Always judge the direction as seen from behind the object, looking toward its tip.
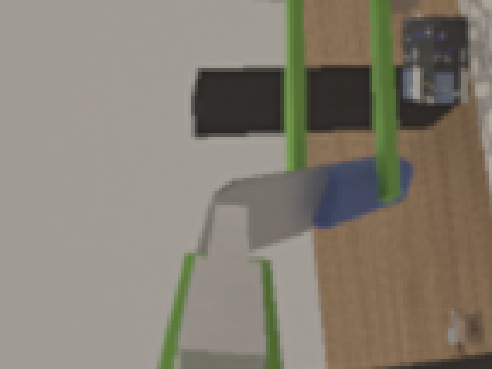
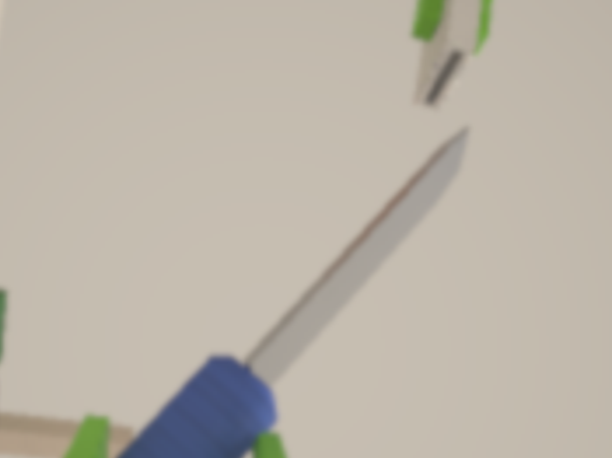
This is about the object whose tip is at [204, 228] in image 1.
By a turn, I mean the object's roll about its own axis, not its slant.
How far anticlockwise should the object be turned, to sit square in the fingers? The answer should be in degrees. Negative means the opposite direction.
-15
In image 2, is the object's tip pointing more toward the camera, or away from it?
Away
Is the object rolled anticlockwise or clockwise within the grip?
Anticlockwise
